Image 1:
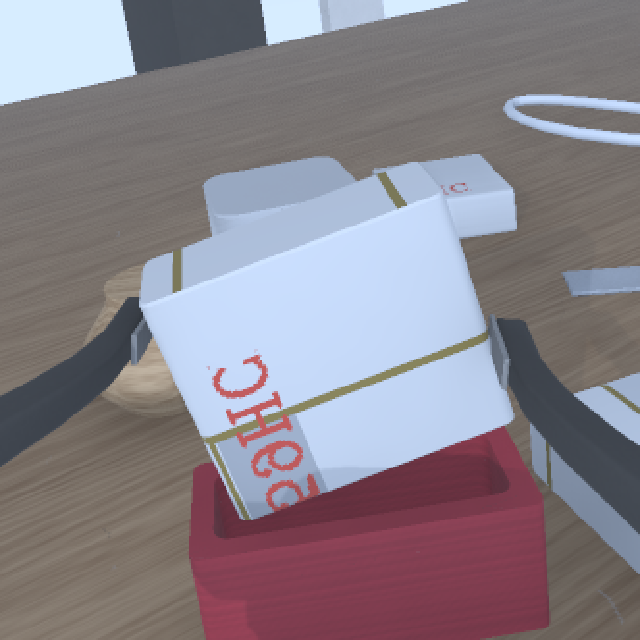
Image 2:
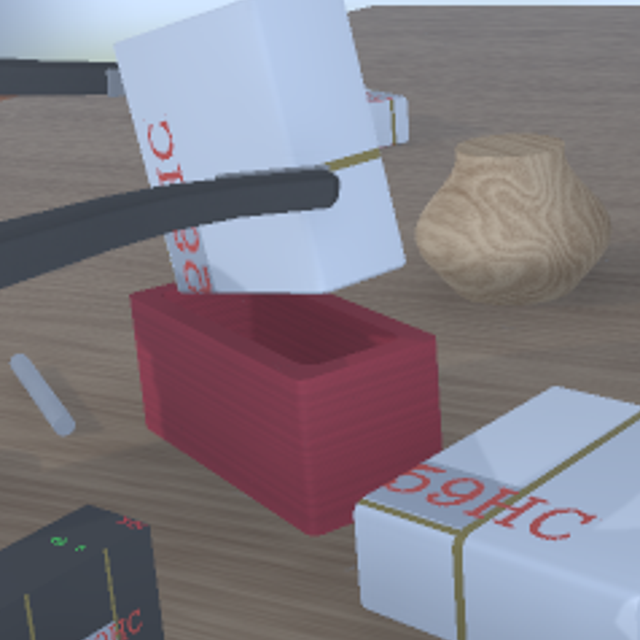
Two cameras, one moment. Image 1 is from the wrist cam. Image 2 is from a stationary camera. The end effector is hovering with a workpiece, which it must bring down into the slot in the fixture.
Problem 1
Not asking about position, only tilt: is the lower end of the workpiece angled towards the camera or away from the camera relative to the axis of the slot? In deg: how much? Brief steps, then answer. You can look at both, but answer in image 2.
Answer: If it were straight, the workpiece would be seen about 73° from end-on
It's seen about 82° from end-on
Its tail end leans 82 - 73 = 9° away from the camera, so its lower end points towards the camera
So: Towards, 9°
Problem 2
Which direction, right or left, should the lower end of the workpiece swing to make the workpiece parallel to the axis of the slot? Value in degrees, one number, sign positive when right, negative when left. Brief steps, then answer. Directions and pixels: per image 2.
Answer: Lower end at (285, 279)
50 mm back along its center line: (220, 20)
If it were straight, that would be at (261, 15)
The difference has a component of 41.8 px left
At about 5.48 px/mm, that's 41.8 / 5.48 = 7.6 mm
Its tail end leans asin(7.6 / 50) = 9° that way, so its lower end points right
So: -9
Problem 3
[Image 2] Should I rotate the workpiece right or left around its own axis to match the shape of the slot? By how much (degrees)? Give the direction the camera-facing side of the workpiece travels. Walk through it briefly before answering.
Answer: Across its lower end, its midline runs from (245, 293) to (324, 266)
Matched to the slot, that would run from (244, 293) to (324, 266)
So it's rolled about 2° right
So: Left, 2°
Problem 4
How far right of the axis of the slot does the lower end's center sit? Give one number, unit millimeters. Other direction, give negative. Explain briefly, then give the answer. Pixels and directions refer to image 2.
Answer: Lower end at (285, 279), slot at (272, 314)
Gap along the axis ≈ 7.7 mm
Pushed straight in, it lands at (289, 317)
Its miss has a component of 15.8 px right
Scale that way ≈ 5.17 px/mm
Offset = 15.8 / 5.17 = 3.1 mm
So: +3.1
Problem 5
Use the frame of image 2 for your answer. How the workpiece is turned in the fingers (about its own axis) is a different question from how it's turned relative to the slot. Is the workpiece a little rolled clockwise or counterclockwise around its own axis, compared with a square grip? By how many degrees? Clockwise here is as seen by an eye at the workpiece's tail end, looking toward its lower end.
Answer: Counterclockwise, 13°
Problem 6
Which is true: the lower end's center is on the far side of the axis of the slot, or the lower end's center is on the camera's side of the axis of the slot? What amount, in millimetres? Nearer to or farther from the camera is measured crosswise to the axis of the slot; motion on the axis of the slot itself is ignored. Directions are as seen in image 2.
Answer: Camera's side, 2.6 mm
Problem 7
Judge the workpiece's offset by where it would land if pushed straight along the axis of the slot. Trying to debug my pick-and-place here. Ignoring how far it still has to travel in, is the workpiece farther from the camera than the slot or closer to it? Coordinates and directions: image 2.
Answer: Closer
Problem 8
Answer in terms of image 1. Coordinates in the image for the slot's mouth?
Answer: (356, 482)
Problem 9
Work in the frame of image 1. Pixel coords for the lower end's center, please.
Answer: (369, 443)
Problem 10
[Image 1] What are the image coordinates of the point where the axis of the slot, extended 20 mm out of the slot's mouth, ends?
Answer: (345, 397)
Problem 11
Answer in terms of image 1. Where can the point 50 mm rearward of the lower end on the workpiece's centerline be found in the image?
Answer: (287, 235)
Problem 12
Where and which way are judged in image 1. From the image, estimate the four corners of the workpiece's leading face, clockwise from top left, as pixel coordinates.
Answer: (238, 463), (484, 371), (514, 421), (243, 523)
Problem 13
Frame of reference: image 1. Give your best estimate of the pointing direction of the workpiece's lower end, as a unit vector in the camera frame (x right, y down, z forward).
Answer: [0.33, 0.88, 0.35]
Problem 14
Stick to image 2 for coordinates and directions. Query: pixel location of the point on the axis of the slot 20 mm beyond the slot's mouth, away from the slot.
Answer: (263, 215)
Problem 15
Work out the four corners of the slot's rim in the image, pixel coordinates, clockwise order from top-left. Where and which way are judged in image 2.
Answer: (156, 294), (244, 271), (404, 337), (307, 367)
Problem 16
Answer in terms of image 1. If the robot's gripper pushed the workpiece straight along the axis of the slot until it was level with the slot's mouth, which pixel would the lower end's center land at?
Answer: (373, 475)
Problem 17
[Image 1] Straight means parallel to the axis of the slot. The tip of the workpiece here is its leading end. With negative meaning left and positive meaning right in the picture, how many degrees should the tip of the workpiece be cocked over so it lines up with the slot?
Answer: -12°
